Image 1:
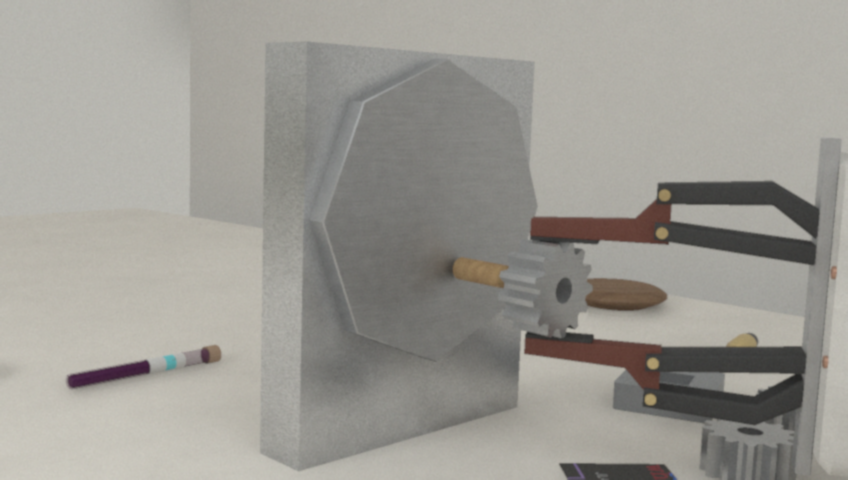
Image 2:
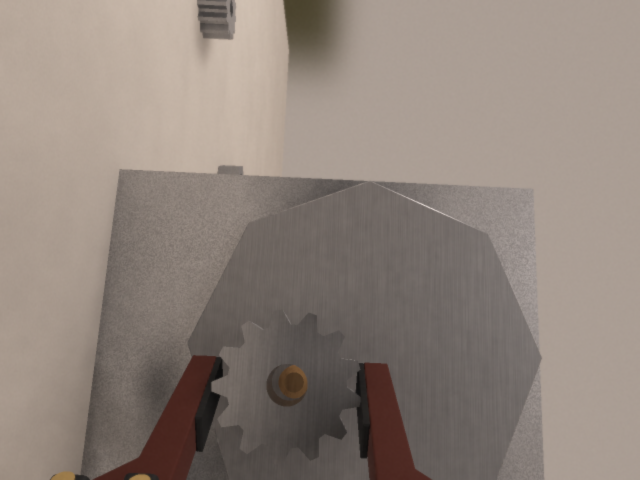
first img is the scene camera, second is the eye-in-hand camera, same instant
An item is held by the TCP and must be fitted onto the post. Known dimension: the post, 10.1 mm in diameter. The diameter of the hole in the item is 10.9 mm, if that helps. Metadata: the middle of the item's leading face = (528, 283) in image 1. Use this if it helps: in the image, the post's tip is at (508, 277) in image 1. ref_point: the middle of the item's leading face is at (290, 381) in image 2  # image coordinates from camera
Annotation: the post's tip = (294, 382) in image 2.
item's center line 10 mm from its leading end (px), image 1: (547, 287)
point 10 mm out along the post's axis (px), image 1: (526, 281)
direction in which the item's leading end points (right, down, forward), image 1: [-0.70, -0.12, 0.70]
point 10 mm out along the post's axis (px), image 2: (292, 384)
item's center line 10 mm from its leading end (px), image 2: (288, 383)
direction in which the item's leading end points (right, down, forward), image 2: [-0.02, 0.21, 0.98]
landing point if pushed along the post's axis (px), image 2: (291, 379)
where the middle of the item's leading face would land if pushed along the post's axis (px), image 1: (506, 279)
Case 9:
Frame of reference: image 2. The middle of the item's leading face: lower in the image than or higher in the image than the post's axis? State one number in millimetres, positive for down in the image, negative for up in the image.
-0.9
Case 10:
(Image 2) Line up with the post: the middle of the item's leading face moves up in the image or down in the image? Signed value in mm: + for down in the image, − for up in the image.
0.9
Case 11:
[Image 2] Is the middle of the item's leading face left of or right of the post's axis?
left
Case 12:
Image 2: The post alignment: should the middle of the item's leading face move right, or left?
right
